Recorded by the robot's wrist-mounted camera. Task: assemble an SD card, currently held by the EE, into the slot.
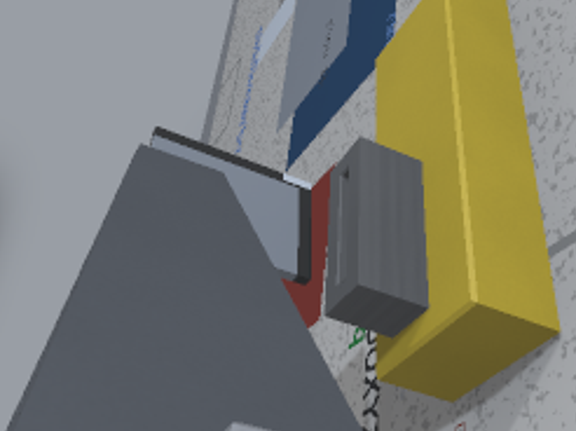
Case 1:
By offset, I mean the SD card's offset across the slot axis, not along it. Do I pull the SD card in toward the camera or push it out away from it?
Pull it in toward the camera, 5 mm.
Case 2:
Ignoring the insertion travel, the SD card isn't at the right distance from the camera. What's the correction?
Bring it closer to the camera.
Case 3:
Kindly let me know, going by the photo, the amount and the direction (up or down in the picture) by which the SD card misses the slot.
Down, 4 mm
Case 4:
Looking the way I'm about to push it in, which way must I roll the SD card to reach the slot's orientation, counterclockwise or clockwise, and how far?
Clockwise, 6°.
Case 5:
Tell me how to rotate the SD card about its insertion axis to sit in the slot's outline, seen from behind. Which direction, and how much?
Clockwise, 6 degrees
